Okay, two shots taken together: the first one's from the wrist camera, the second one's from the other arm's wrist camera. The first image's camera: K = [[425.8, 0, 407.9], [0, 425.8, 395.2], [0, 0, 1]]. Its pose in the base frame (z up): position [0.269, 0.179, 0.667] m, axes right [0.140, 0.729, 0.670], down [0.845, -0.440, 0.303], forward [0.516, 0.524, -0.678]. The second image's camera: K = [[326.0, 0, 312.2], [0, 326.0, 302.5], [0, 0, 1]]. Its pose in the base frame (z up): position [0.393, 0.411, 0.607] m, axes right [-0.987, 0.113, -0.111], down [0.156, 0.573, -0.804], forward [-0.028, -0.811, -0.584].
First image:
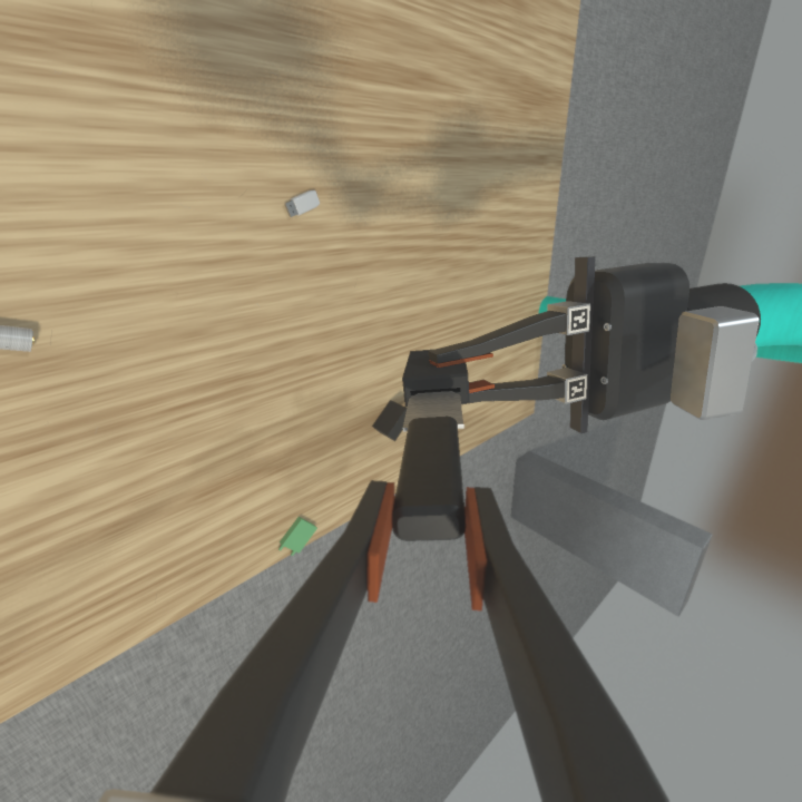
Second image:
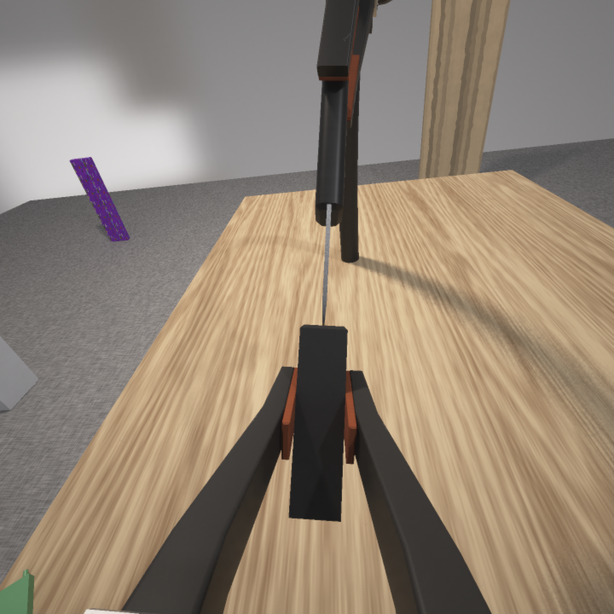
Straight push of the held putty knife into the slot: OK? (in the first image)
Yes. It's lined up and straight, so push it straight in.

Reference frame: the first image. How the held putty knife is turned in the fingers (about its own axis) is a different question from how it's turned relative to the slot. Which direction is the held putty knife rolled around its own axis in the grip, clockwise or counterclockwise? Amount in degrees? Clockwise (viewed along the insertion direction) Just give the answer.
counterclockwise, 7.1 degrees
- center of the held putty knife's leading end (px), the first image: (434, 392)
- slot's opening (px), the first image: (435, 391)
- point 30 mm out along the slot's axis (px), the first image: (434, 412)
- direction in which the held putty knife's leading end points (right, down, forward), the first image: [0.07, -0.33, 0.94]
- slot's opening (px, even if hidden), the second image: (323, 329)
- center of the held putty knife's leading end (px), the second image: (323, 324)
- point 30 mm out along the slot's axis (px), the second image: (326, 258)
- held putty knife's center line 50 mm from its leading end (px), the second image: (329, 209)
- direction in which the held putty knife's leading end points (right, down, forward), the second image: [-0.05, 0.98, -0.17]
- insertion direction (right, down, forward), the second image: [-0.05, 0.98, -0.17]
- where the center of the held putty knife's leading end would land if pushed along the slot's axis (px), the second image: (323, 329)
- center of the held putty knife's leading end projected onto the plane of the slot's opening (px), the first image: (434, 391)
